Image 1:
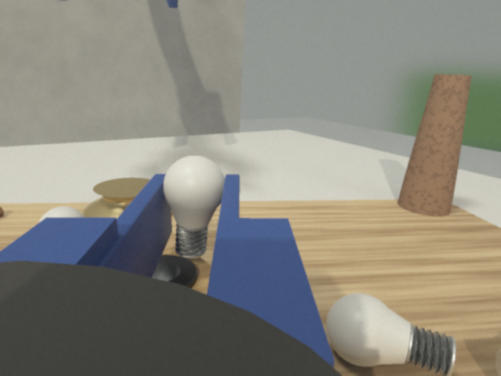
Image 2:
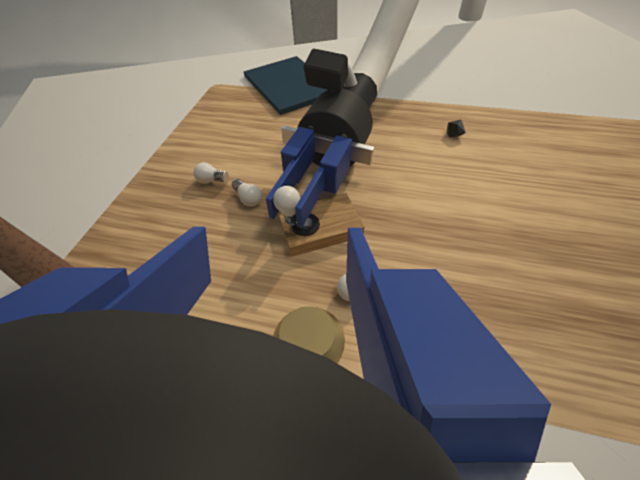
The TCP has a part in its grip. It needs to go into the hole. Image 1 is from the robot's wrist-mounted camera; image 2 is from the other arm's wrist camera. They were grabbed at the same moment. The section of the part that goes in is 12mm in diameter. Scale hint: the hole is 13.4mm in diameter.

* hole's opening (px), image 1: (161, 271)
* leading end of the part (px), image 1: (190, 251)
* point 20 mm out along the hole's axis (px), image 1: (160, 221)
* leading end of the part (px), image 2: (292, 220)
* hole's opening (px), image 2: (305, 223)
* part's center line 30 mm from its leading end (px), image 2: (286, 195)
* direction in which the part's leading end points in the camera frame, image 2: [0.09, 0.63, 0.77]
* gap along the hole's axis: 5.7 mm
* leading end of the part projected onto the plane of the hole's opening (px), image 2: (292, 224)
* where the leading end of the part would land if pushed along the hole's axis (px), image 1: (190, 264)
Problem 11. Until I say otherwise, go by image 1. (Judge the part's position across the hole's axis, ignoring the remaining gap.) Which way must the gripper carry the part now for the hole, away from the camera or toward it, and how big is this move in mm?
Toward the camera, 3.8 mm.
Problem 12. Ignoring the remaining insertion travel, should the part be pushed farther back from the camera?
No.
